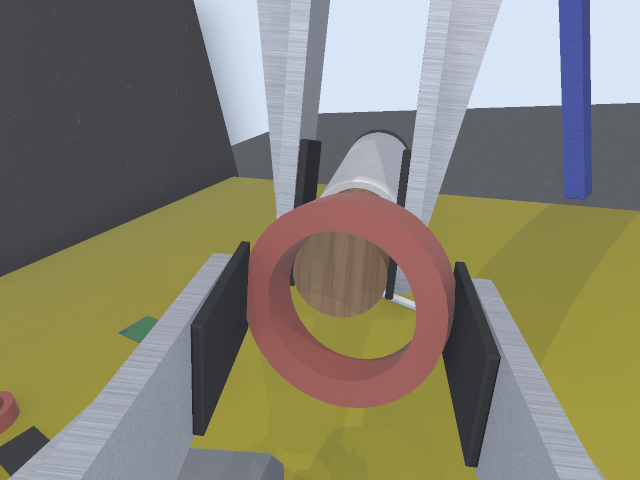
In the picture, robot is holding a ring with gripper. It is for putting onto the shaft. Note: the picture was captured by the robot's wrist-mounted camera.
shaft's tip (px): (339, 275)
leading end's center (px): (355, 291)
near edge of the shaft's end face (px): (352, 232)
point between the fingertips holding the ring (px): (347, 295)
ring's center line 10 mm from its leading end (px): (341, 304)
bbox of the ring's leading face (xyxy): [266, 192, 457, 383]
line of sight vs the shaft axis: 25.1 degrees
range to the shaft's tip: 14.9 cm
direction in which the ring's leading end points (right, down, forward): [0.37, -0.22, 0.90]
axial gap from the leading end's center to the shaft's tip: 10.3 mm
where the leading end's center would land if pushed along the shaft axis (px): (360, 274)
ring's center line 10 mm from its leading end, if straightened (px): (350, 310)

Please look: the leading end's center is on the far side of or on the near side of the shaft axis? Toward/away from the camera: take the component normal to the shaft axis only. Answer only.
near side

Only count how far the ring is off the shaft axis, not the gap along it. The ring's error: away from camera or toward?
Toward the camera.

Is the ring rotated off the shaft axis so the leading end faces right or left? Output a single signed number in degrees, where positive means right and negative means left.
13.1

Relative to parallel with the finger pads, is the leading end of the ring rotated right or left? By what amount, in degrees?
right, 17.2 degrees

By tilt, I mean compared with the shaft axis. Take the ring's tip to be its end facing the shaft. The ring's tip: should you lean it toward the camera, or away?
toward

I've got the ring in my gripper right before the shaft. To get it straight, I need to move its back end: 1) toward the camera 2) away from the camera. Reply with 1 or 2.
2
